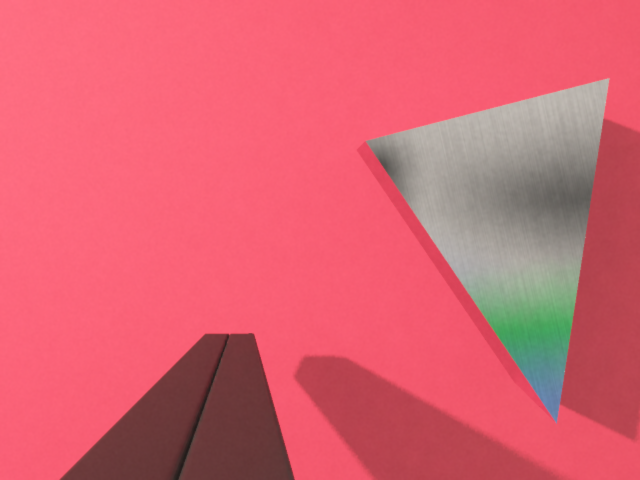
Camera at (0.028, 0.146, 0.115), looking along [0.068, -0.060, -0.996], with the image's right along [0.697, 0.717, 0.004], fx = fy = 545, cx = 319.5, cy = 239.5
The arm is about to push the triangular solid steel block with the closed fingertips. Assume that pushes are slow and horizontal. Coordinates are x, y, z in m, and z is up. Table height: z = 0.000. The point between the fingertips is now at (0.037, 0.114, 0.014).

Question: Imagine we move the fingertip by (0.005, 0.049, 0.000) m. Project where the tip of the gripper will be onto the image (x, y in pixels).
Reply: (438, 177)

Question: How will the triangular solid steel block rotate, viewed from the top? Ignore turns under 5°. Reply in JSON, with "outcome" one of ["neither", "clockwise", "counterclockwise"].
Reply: {"outcome": "clockwise"}
